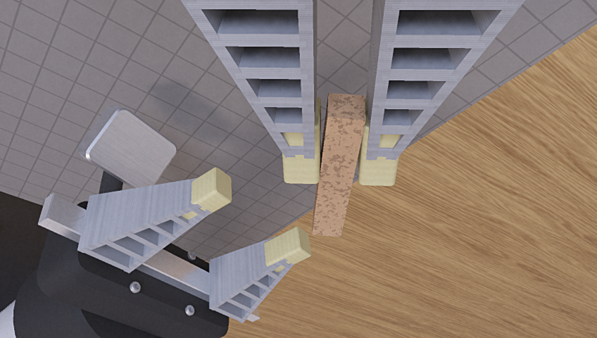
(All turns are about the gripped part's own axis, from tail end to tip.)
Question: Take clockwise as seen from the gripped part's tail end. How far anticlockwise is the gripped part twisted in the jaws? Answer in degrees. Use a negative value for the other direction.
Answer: 0
